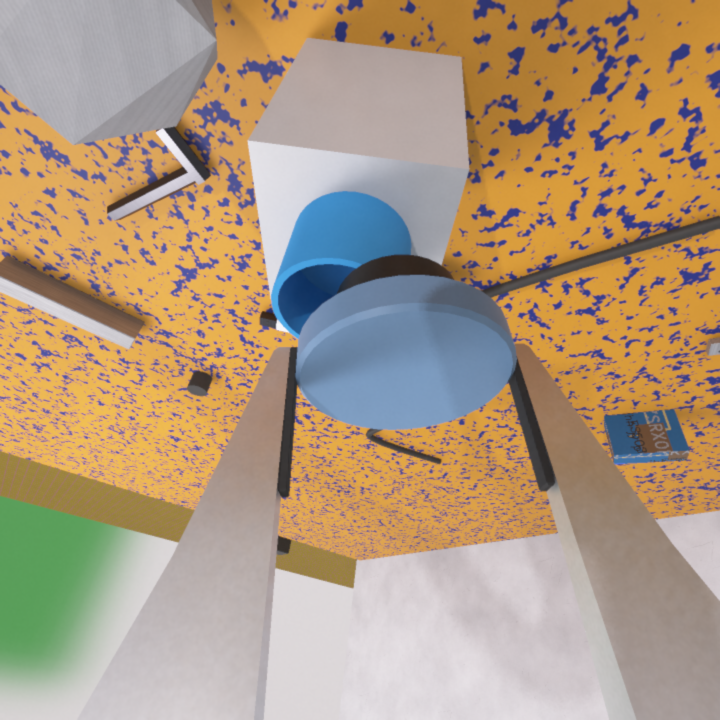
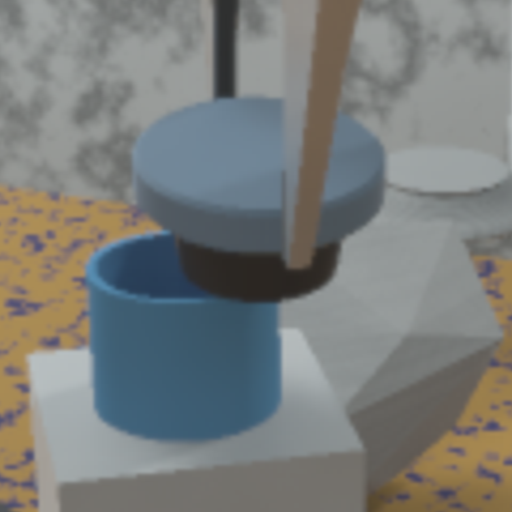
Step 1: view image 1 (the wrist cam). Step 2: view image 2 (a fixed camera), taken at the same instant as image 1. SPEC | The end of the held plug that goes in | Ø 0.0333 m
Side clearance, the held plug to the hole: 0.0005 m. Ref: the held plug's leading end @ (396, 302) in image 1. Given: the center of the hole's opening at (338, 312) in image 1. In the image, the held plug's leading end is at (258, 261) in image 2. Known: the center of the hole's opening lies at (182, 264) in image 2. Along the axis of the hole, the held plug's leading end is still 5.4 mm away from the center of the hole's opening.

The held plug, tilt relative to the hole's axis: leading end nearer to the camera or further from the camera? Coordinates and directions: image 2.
Further
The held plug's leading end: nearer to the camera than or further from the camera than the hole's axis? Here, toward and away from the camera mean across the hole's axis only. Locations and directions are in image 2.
Nearer
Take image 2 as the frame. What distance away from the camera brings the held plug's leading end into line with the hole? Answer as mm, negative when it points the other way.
12.7
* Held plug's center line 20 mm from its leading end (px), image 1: (403, 368)
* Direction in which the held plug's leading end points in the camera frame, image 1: [-0.03, -0.81, 0.59]
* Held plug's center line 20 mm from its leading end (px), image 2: (259, 167)
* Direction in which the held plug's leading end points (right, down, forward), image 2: [-0.05, 0.82, 0.57]
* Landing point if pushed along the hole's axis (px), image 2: (259, 288)
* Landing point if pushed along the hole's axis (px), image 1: (397, 287)
